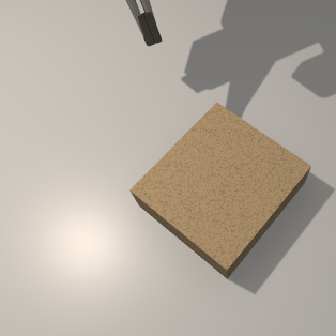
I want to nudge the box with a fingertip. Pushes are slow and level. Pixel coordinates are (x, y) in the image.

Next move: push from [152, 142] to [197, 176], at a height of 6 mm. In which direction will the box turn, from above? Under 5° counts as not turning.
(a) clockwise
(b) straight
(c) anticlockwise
b
